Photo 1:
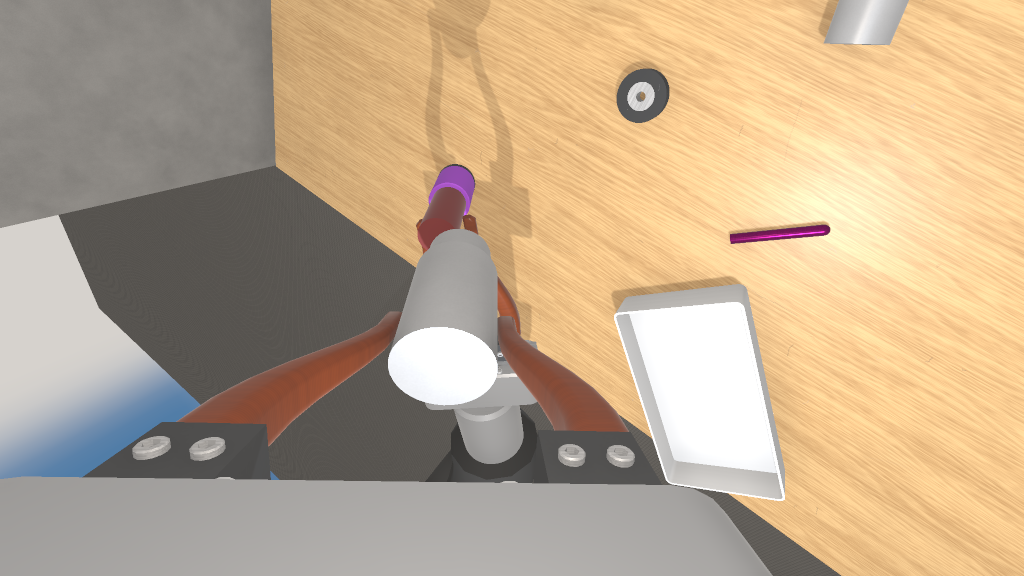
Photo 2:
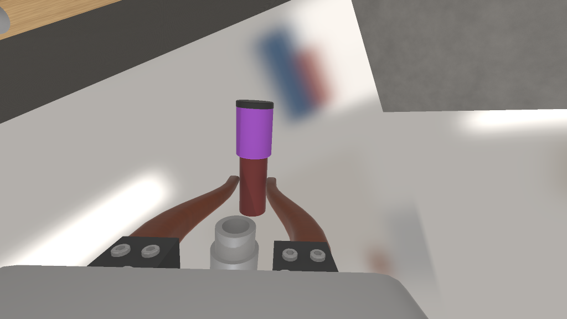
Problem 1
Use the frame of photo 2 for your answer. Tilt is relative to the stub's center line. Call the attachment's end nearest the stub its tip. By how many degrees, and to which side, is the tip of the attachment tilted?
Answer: 2.1° to the right

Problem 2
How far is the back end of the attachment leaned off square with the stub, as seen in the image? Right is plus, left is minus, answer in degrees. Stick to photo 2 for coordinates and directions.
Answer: -2.1°

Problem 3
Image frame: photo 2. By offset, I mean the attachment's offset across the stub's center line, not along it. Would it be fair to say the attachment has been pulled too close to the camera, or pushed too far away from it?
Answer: pulled

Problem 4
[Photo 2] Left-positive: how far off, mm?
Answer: 12.4 mm
